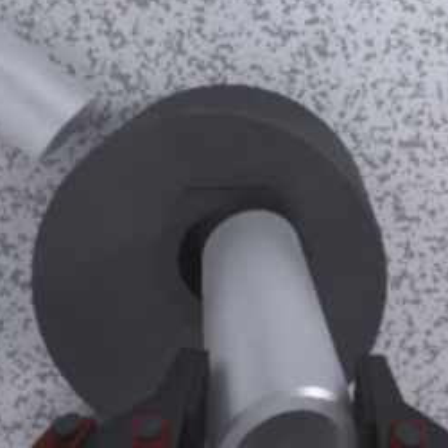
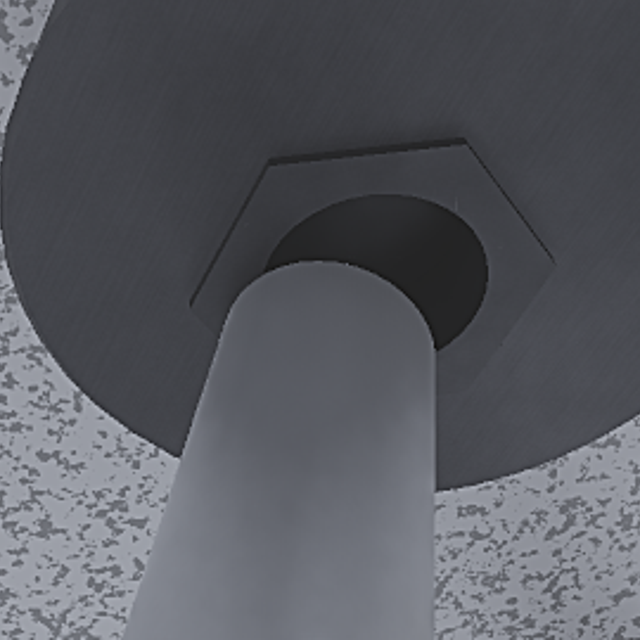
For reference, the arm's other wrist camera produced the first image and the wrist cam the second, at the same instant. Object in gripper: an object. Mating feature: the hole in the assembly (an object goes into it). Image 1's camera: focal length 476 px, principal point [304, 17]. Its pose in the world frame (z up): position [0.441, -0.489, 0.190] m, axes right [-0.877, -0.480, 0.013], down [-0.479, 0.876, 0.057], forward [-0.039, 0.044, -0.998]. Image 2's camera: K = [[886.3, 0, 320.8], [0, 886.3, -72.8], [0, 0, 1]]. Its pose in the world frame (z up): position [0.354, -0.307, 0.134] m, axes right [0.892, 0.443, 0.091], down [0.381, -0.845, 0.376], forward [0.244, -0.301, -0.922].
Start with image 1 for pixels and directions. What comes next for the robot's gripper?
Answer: Swing the object's back end 13 degrees left and 4 degrees towards the camera, pivoting on its leading end. Move the object 7 mm left and 7 mm away from the camera. Then slide it straight in.
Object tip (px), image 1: [251, 254]
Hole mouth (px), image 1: [229, 260]
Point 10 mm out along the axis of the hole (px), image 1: [225, 277]
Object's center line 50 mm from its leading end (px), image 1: [275, 392]
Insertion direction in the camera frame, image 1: [-0.01, -0.06, 1.00]
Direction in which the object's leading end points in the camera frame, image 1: [-0.22, -0.18, 0.96]
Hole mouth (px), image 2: [375, 287]
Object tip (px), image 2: [327, 353]
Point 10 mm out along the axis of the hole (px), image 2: [385, 338]
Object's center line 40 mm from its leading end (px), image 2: [285, 616]
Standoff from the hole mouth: 7 mm
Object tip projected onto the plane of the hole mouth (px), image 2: [323, 319]
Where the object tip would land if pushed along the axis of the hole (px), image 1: [253, 244]
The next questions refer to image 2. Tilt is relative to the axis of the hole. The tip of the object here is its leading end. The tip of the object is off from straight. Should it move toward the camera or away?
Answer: toward
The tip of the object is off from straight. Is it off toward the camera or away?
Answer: away
